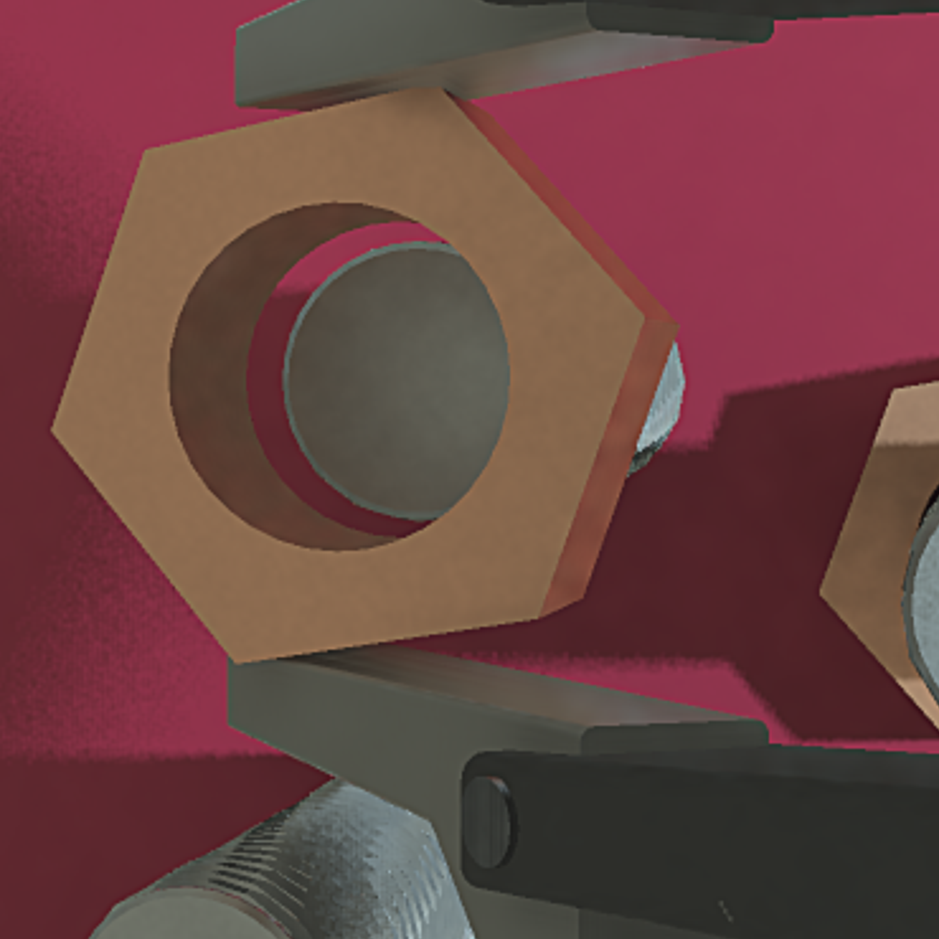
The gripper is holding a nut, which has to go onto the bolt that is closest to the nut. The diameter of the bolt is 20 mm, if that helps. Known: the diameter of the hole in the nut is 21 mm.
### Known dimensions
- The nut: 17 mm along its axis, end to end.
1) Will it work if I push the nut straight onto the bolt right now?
Yes. It's lined up and straight, so slide it straight on.
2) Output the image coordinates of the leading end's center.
(398, 379)
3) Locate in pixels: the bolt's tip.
(415, 380)
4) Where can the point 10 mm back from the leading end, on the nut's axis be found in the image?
(362, 377)
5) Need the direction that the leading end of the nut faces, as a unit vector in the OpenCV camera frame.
[0.38, 0.03, 0.93]
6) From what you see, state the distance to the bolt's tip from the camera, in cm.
17.2 cm
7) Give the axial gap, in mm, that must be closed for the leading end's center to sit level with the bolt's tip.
Can't tell exactly when looking along the axis: about 0 to 9 mm. A look from the side would help.
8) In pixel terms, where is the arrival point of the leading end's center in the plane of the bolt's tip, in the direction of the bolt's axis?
(419, 380)
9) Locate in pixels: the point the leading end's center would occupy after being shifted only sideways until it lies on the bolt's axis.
(394, 379)
